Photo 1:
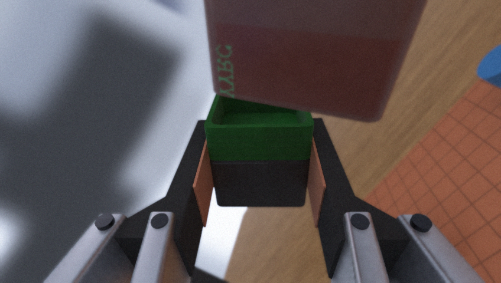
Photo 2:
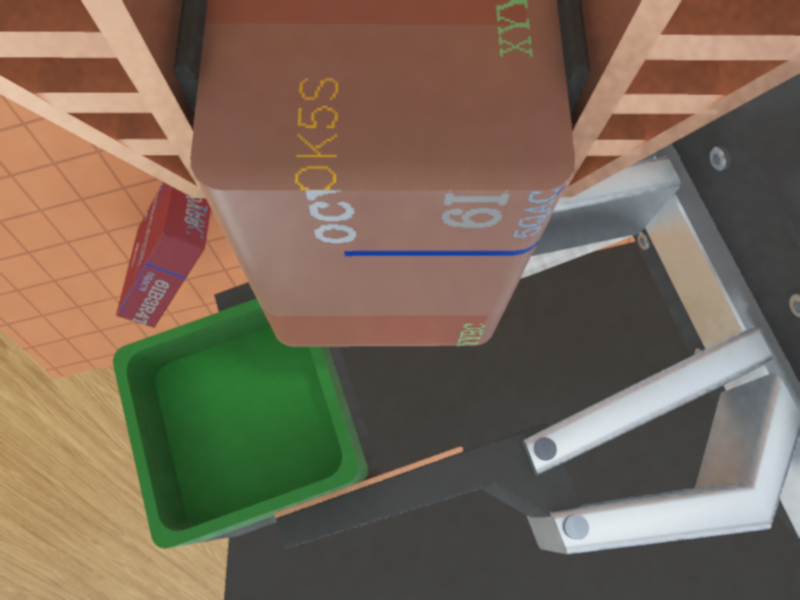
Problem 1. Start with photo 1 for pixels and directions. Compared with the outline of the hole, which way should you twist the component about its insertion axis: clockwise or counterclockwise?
Twist it counterclockwise.

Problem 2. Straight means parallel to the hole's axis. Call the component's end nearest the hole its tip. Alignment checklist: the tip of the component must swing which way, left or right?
right

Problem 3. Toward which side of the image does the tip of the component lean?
Left

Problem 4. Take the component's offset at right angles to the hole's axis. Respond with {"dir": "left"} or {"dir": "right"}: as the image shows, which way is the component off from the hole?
{"dir": "right"}

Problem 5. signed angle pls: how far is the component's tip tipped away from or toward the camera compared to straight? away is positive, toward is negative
+6°

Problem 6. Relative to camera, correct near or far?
Far

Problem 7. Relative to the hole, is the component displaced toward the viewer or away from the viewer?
Toward the viewer

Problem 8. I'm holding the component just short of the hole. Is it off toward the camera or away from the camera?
It's off toward the camera.
